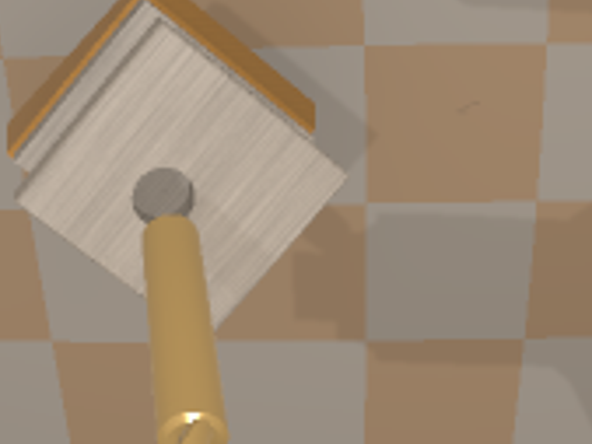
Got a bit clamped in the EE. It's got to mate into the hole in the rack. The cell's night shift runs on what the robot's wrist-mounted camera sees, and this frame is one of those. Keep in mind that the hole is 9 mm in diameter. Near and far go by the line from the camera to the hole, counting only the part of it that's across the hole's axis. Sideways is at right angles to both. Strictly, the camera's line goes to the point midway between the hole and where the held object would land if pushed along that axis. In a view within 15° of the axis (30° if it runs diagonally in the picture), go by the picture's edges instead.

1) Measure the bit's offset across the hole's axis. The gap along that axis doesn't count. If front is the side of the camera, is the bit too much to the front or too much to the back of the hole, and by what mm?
Too much to the back, 2.2 mm.
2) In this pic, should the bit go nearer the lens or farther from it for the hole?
Nearer
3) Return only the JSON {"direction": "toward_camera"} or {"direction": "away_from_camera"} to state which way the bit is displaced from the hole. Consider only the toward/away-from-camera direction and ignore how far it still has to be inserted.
{"direction": "away_from_camera"}
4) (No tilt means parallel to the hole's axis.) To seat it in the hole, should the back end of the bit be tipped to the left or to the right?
right
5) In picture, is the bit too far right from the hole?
No
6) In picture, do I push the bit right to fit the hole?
Yes
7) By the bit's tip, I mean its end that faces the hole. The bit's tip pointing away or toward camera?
toward
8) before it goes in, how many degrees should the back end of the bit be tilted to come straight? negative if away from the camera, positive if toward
+12°
